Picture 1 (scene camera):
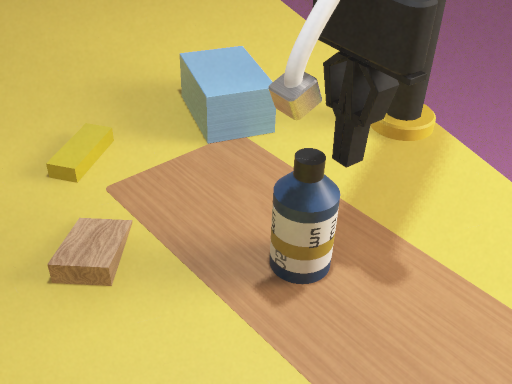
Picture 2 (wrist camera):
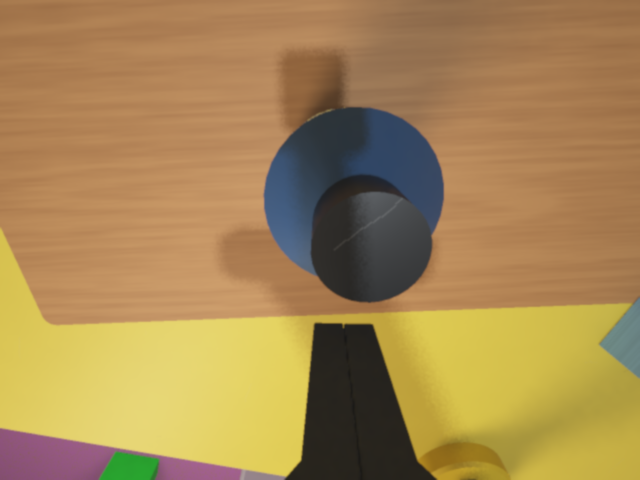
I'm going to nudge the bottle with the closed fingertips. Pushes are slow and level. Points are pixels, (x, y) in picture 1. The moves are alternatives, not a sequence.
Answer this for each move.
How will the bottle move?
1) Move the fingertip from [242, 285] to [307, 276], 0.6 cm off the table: It slides along, and stays upright.
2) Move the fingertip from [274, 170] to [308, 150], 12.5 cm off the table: It starts to tip over.
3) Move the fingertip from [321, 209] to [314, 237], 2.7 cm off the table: It slides along, and stays upright.
